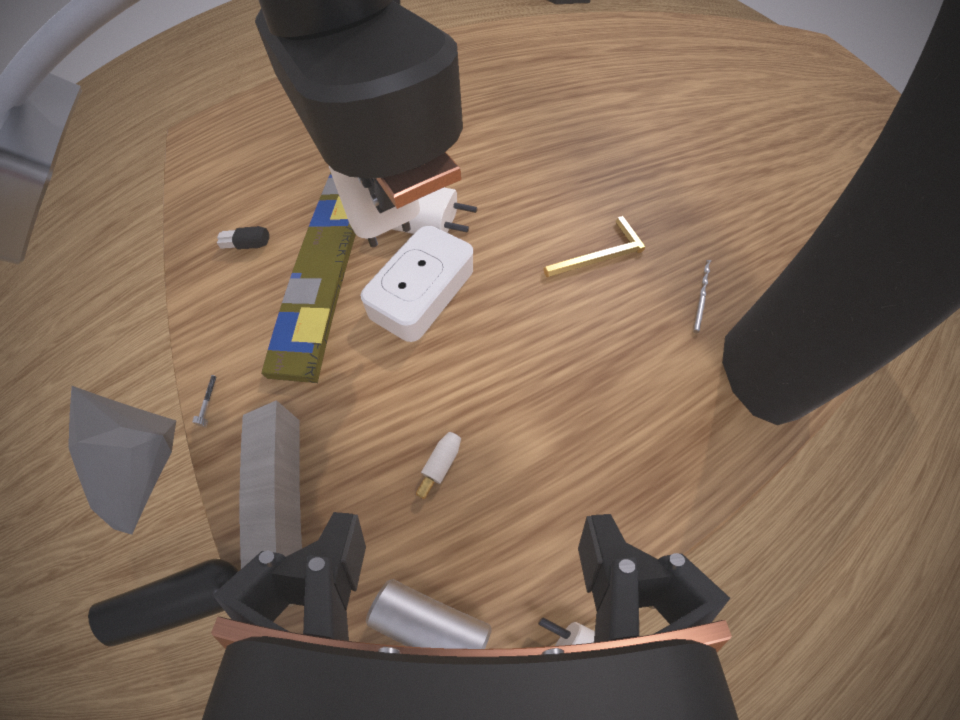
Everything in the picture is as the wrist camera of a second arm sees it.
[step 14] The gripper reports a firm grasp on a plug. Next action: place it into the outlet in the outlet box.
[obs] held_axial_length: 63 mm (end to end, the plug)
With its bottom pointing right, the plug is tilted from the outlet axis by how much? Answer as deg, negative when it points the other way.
3
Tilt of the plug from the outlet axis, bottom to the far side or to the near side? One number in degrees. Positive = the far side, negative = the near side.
-3
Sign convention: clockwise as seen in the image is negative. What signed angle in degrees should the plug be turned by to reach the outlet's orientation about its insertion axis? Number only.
27
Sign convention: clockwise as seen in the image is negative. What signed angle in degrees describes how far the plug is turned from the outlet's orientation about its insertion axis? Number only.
-27
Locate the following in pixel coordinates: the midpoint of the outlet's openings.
[412, 274]
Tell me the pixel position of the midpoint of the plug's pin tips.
[390, 237]
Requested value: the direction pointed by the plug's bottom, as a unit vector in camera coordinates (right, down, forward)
[0.06, 0.47, 0.88]
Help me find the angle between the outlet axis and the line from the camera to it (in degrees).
38
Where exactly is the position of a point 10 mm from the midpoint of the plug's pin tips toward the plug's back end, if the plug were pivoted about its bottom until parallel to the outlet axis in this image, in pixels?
[387, 224]
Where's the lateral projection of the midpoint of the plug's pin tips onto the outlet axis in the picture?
[404, 235]
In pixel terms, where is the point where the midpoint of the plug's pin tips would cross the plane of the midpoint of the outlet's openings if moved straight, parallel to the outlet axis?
[399, 275]
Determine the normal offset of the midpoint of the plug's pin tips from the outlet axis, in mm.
7.5
